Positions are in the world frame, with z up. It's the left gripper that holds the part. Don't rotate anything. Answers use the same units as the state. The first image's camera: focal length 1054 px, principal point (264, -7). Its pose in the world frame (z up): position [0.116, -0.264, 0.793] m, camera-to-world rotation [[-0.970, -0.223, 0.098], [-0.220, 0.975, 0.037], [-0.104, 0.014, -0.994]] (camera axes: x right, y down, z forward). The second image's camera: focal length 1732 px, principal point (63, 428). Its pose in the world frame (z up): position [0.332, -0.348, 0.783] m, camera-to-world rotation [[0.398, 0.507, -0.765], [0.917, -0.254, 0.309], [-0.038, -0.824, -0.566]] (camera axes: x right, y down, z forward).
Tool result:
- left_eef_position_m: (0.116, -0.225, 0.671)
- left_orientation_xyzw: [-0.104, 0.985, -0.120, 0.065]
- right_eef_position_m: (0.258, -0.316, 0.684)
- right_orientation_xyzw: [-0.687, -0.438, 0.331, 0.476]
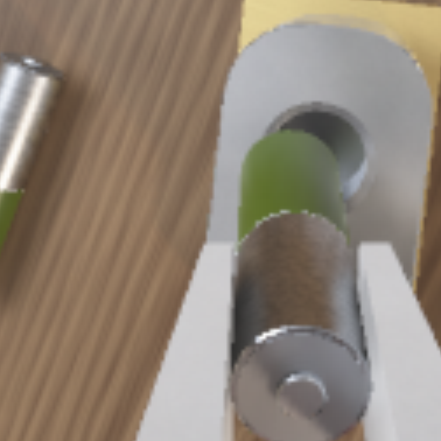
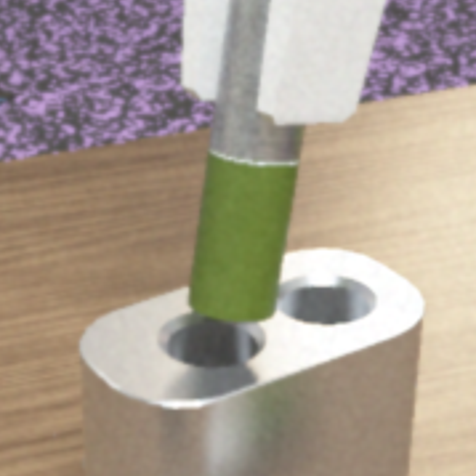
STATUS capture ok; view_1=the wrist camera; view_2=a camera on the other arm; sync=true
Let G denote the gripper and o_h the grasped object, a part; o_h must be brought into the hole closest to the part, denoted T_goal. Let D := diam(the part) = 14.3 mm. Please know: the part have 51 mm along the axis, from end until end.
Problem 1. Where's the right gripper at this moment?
(0.258, -0.316, 0.684)
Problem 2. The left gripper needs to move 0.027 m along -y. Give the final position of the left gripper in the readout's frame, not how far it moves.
(0.116, -0.252, 0.671)
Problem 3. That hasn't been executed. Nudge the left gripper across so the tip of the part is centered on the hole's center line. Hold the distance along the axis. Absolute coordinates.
(0.113, -0.227, 0.671)
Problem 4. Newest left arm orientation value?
[-0.104, 0.985, -0.120, 0.065]
